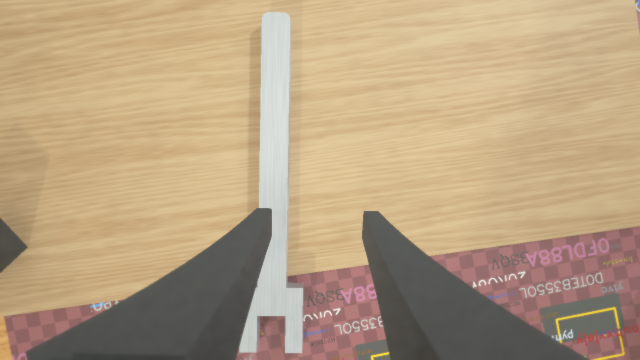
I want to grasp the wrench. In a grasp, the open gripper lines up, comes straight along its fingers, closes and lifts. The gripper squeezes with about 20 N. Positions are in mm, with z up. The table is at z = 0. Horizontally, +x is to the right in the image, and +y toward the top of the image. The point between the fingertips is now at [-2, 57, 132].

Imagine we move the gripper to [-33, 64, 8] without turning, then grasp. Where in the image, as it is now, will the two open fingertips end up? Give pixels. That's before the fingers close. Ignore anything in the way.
[254, 193] and [303, 195]

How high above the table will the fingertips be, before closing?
8 mm

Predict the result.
It's held firmly, and lifts cleanly.
